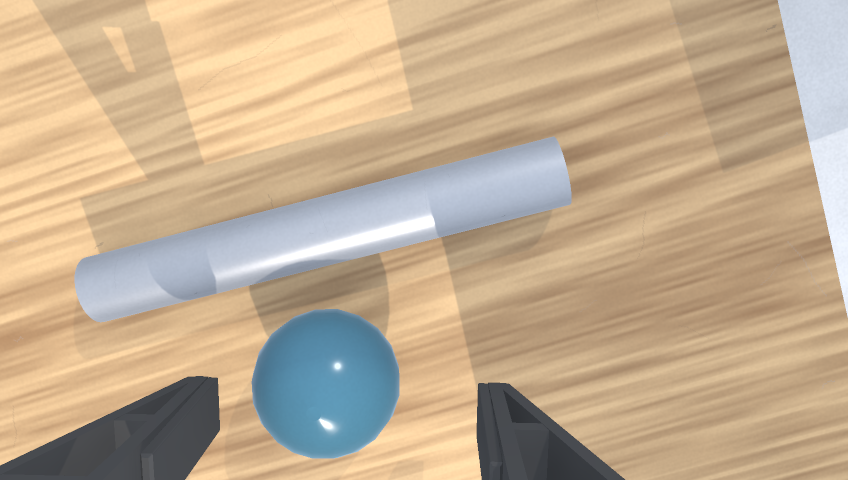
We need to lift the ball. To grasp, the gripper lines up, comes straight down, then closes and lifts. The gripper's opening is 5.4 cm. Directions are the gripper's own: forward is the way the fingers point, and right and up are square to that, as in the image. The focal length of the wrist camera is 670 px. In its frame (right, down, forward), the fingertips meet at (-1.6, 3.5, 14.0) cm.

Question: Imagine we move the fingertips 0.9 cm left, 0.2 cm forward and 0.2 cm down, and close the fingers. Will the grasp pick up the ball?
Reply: No

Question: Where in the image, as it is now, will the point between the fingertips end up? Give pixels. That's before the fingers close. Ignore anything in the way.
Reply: (308, 408)
